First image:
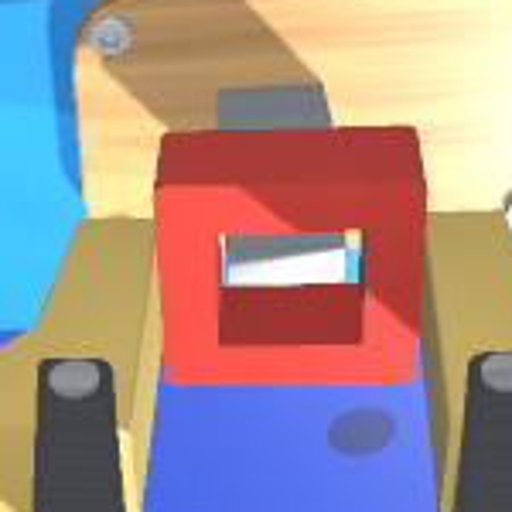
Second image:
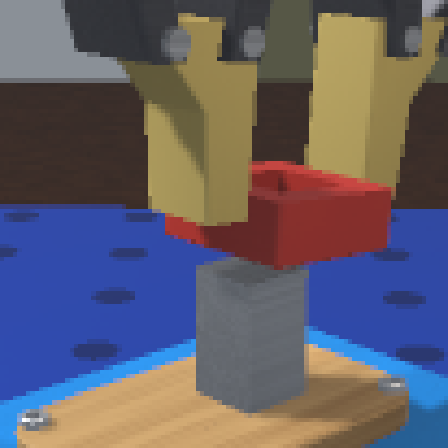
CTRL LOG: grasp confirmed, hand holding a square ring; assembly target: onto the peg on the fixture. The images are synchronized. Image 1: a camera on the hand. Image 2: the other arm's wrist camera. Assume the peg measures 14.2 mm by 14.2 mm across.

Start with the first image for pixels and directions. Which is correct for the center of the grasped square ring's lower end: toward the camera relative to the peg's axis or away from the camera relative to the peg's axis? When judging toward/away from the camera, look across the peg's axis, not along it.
Toward
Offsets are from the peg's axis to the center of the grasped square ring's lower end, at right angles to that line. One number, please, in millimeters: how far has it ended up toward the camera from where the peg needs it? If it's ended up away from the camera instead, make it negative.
+5.8 mm
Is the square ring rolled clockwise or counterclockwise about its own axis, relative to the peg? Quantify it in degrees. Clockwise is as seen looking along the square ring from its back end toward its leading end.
1° counterclockwise
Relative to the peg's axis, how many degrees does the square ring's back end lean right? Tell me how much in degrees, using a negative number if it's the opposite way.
-5
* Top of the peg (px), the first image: (287, 238)
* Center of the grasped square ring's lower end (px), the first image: (290, 230)
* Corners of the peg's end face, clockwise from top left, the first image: (227, 194), (348, 186), (344, 280), (229, 287)
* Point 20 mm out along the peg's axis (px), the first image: (304, 349)
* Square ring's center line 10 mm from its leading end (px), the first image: (290, 286)
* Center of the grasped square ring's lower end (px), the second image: (275, 241)
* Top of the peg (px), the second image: (251, 267)
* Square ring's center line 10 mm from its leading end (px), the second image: (280, 184)
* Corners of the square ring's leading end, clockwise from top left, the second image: (161, 233), (274, 217), (390, 249), (277, 270)
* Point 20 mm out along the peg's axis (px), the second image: (251, 157)
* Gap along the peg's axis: 6.1 mm
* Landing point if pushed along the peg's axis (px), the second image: (275, 274)
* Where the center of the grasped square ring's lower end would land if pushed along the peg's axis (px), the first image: (285, 199)
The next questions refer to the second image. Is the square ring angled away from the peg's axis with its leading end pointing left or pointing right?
Left
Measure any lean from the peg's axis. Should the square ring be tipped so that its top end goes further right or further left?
left
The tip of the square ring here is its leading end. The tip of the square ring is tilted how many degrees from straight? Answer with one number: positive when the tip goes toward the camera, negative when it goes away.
+4°
